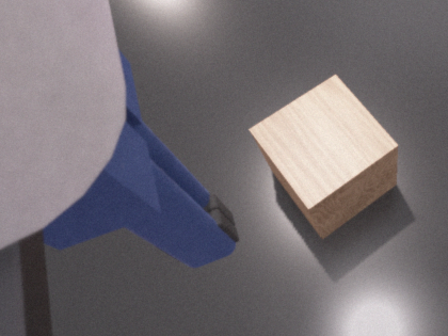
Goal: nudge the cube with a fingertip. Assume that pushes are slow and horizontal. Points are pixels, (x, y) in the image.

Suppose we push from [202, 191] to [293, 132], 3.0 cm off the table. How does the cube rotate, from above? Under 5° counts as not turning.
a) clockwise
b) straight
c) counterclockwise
a
